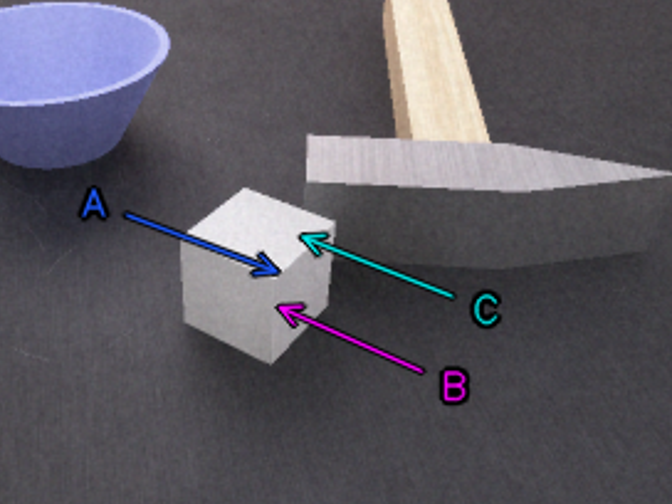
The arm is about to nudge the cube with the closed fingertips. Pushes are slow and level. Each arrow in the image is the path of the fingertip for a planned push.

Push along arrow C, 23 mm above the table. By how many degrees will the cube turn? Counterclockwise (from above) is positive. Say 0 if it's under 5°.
37
